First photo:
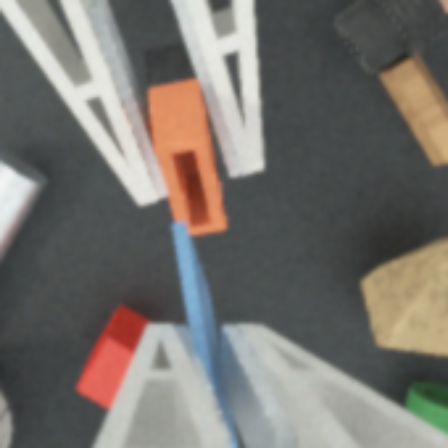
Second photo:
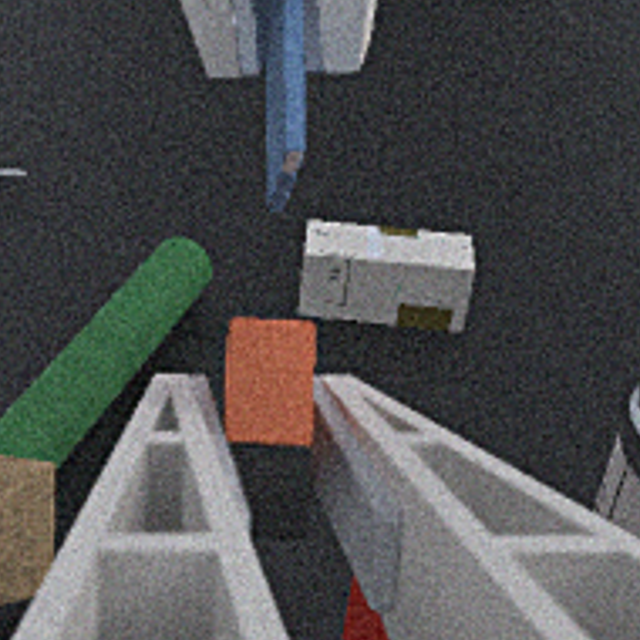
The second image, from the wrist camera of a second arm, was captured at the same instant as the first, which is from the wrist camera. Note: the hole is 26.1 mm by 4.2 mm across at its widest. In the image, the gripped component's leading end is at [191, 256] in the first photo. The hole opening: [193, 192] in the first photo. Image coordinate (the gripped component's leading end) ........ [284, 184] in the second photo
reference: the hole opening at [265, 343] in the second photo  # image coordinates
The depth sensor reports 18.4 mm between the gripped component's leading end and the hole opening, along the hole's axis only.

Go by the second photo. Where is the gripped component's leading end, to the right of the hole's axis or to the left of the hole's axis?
right

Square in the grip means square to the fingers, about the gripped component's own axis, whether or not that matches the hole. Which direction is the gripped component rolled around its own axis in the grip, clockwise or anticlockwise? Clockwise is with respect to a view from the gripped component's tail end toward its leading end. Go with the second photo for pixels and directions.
anticlockwise

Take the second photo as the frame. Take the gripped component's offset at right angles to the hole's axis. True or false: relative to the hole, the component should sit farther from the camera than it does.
True

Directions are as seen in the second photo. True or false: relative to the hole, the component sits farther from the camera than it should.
False

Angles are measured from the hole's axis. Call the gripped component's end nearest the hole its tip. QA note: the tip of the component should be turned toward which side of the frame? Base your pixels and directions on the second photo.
Left

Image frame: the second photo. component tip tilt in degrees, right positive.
3
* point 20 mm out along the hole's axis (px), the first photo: [205, 284]
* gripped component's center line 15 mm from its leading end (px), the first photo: [205, 334]
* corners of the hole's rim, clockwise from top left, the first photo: [171, 154], [194, 150], [212, 225], [191, 229]
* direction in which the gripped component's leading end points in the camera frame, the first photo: [-0.08, -0.85, 0.52]
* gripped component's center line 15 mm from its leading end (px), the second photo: [283, 68]
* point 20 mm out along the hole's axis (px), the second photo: [270, 190]
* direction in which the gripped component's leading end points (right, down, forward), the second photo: [-0.02, 0.98, -0.19]
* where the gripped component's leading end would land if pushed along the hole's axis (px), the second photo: [280, 332]
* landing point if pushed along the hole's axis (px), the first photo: [180, 170]

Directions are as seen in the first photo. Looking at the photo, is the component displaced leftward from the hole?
Yes

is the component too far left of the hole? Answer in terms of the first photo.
yes
